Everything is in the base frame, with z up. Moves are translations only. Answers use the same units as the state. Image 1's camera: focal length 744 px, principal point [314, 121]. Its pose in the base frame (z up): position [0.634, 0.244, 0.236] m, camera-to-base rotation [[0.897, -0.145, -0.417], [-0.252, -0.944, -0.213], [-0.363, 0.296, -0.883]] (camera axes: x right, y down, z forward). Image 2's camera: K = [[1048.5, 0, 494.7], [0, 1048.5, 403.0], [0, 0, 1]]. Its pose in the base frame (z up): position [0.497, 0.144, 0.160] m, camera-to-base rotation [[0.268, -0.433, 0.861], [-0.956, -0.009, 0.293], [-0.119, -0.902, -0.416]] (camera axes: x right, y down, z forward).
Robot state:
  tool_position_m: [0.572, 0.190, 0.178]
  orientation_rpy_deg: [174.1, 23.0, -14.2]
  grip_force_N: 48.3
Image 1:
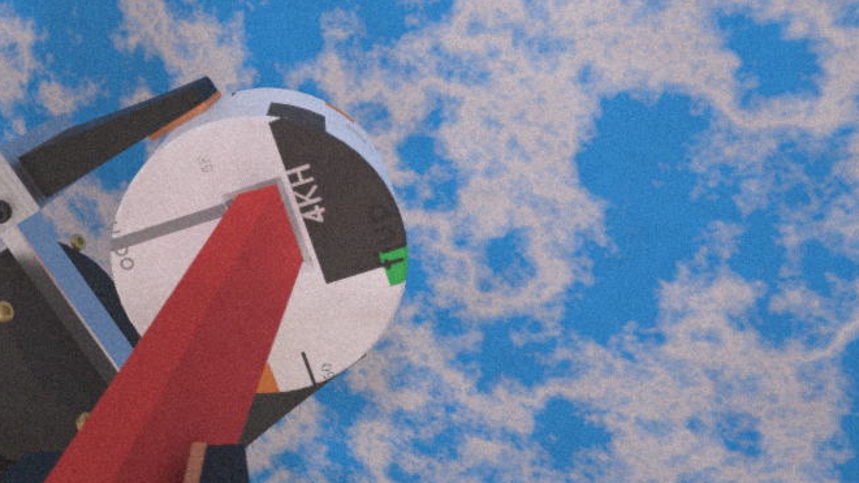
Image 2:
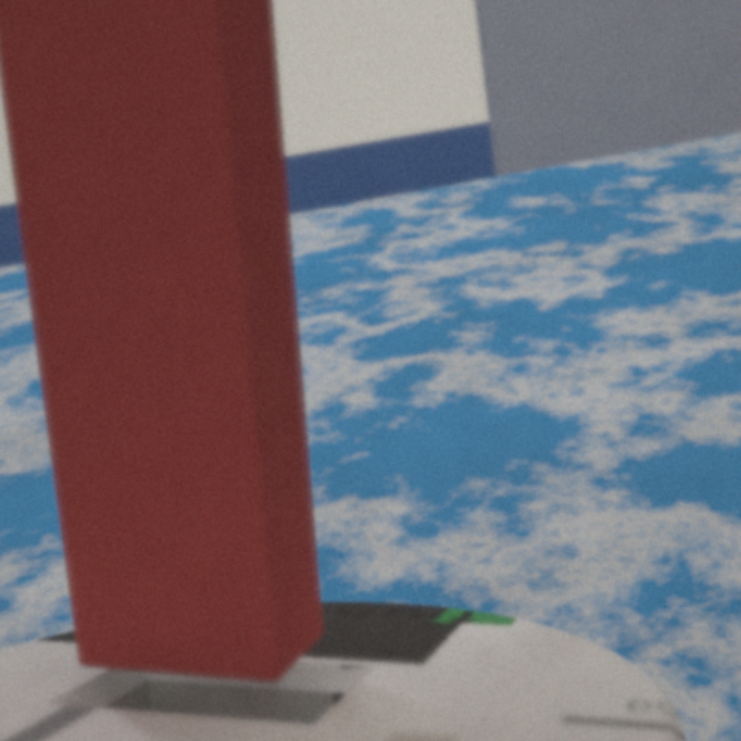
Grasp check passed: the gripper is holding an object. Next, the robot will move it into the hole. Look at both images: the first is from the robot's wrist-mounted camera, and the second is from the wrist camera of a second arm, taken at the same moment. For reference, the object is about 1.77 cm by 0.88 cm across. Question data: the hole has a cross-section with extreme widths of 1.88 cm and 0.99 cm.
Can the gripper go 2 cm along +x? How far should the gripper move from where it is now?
[0.020, 0.000, 0.000]

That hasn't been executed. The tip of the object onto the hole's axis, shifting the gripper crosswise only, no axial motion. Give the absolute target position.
[0.571, 0.188, 0.178]
